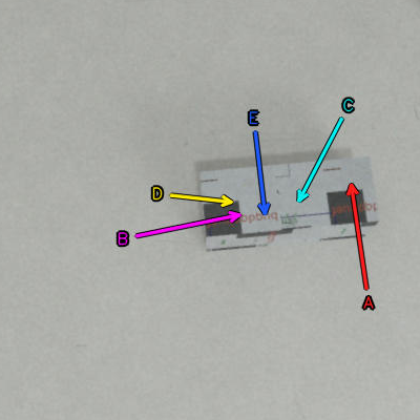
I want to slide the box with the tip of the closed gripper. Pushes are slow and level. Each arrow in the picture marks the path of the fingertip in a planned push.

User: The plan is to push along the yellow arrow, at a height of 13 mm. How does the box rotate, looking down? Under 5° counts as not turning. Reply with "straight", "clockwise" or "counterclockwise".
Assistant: straight
